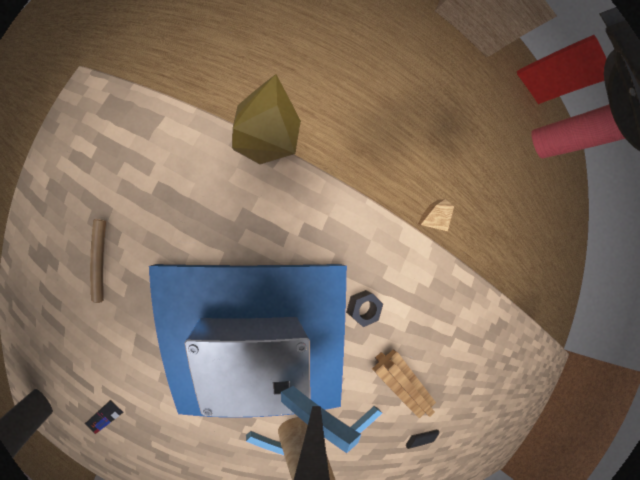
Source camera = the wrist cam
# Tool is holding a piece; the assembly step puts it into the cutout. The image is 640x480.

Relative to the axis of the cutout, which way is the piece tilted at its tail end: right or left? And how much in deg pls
29 deg right

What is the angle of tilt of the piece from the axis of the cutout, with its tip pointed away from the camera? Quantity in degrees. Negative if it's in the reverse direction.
-13

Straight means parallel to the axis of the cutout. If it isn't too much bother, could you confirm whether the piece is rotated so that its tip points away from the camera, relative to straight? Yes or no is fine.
No

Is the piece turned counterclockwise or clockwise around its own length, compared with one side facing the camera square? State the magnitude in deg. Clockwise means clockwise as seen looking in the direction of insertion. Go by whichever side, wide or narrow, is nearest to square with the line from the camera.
32 deg clockwise

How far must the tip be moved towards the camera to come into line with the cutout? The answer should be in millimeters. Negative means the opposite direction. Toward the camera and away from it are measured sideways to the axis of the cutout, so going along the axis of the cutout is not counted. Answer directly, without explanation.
1.4

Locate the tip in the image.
(287, 394)

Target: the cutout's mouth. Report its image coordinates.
(281, 388)

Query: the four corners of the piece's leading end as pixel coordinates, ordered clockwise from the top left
(281, 391), (293, 385), (293, 395), (281, 402)

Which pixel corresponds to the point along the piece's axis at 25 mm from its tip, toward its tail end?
(316, 417)

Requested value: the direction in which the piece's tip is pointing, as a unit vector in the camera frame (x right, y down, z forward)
[-0.71, -0.15, 0.69]

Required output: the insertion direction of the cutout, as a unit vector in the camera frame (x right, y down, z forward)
[-0.26, -0.01, 0.97]

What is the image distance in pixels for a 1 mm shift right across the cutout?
1.6

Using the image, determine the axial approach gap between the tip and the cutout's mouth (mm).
5.5

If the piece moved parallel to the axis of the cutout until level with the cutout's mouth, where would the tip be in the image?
(286, 389)
